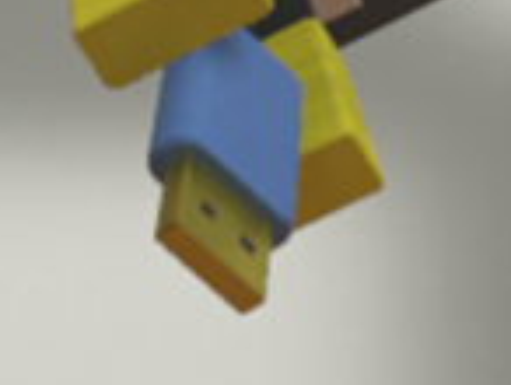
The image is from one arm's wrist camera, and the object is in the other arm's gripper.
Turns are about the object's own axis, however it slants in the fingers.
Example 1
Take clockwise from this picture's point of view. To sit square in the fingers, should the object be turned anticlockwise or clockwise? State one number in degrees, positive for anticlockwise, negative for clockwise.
-16

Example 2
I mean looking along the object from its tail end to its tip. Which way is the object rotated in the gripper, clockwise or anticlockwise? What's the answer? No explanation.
Clockwise

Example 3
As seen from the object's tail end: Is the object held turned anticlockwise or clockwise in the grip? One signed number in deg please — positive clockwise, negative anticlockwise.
16
